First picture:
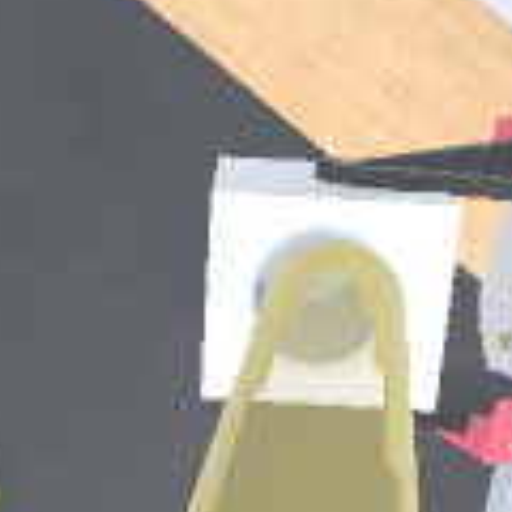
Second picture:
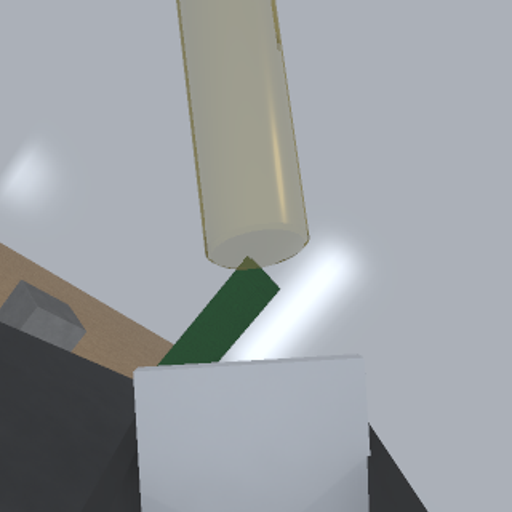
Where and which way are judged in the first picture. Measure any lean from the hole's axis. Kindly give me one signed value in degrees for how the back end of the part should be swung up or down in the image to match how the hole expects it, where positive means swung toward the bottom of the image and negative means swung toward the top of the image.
-3°

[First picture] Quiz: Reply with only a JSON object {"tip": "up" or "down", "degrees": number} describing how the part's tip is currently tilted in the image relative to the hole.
{"tip": "up", "degrees": 3}

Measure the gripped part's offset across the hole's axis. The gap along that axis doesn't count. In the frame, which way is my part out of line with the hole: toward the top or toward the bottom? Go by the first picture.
top

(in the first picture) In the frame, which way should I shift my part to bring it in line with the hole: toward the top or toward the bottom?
bottom

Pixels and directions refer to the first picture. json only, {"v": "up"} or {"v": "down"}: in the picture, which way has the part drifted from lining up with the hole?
{"v": "up"}

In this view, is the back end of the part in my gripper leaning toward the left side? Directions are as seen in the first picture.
Yes
